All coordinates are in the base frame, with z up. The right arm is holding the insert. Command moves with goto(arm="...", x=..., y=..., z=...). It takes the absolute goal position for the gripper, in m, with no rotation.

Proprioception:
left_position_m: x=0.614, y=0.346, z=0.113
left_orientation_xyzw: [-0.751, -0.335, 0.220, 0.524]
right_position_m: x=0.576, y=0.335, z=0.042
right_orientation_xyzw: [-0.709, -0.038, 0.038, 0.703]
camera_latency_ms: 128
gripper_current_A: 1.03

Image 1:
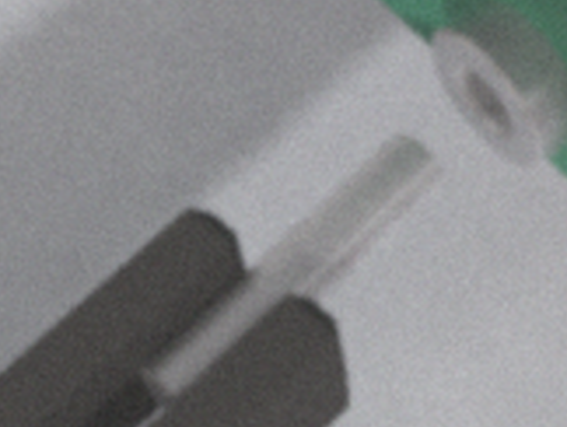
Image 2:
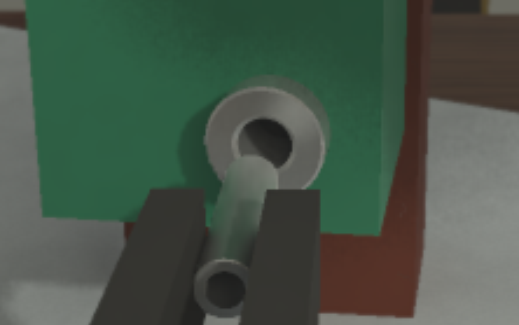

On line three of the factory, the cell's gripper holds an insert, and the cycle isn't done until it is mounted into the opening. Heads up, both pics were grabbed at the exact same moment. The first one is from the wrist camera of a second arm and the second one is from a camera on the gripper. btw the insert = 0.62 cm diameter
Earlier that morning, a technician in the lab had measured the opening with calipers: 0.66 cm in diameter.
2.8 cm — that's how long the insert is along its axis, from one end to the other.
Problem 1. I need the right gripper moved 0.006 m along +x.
goto(arm="right", x=0.582, y=0.335, z=0.042)
